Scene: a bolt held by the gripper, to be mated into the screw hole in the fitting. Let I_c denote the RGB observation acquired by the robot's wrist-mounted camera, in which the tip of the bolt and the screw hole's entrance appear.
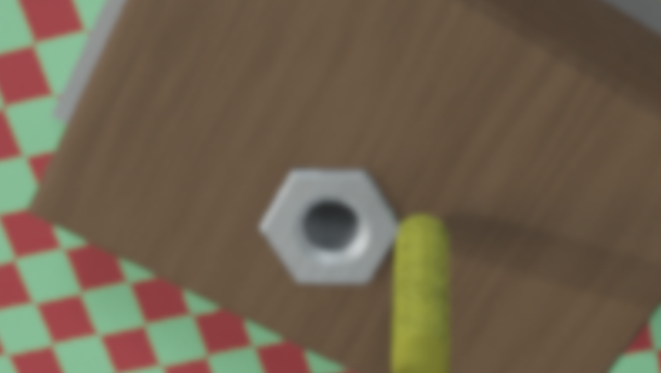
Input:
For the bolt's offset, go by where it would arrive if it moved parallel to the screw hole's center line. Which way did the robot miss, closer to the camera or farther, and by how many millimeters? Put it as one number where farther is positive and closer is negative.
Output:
-1 mm

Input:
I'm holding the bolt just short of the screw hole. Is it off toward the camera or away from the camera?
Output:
It's off toward the camera.

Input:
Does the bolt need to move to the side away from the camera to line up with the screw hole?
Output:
Yes

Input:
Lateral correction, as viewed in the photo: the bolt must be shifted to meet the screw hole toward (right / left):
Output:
Left

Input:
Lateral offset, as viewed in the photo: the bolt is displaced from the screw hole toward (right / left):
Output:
Right

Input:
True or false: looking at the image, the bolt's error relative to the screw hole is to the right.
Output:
True

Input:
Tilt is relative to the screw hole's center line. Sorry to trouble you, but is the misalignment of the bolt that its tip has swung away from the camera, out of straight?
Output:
No
